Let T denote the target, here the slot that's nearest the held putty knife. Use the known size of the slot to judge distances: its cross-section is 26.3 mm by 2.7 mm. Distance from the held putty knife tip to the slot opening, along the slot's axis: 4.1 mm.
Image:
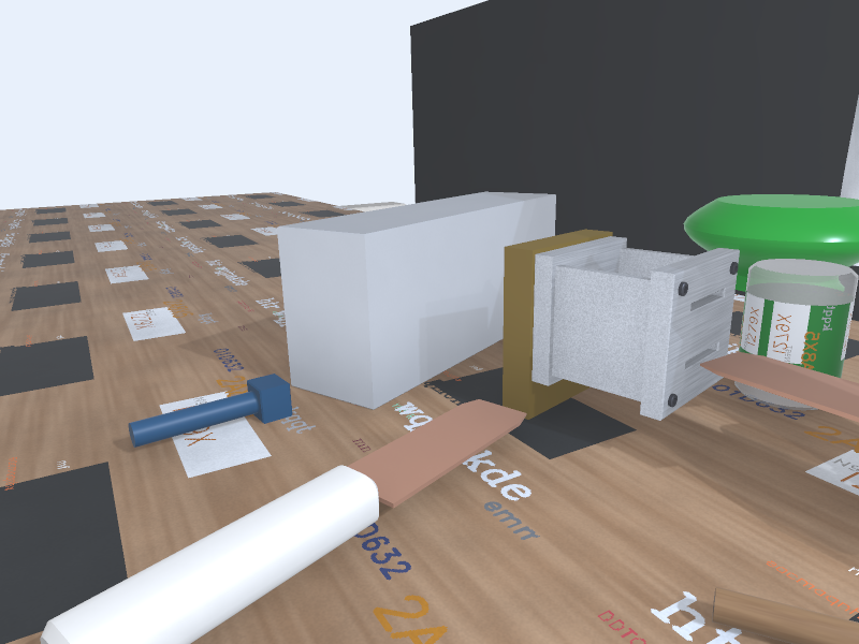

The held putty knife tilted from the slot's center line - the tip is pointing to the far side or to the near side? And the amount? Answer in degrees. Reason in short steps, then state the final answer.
If it were straight, the held putty knife would be seen about 71° from end-on
It's seen about 60° from end-on
Its rear end leans 71 - 60 = 11° to the near side, so its tip points to the far side
Final answer: 11° to the far side
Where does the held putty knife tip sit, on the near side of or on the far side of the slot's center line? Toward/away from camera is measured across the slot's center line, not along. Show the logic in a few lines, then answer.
Tip at (719, 358), slot at (702, 356)
Gap along the axis ≈ 4.1 mm
Pushed straight in, it lands at (706, 355)
Its miss has a component of 4.0 px to the far side
Scale that way ≈ 1.09 px/mm
Offset = 4.0 / 1.09 = 3.7 mm
Final answer: far side
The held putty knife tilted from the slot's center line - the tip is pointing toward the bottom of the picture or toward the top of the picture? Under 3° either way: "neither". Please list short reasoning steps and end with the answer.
Tip at (719, 358)
30 mm back along its center line: (809, 386)
If it were straight, that would be at (819, 380)
The difference has a component of 7.6 px toward the bottom of the picture
At about 3.31 px/mm, that's 7.6 / 3.31 = 2.3 mm
Its rear end leans asin(2.3 / 30) = 4° that way, so its tip points toward the top of the picture
Final answer: up
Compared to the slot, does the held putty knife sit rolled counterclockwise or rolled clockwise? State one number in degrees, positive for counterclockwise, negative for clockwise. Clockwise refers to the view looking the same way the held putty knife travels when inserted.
0
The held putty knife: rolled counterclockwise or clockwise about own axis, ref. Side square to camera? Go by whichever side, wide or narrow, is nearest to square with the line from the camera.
counterclockwise
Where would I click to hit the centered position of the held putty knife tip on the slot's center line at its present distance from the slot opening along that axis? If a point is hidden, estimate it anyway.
(715, 359)
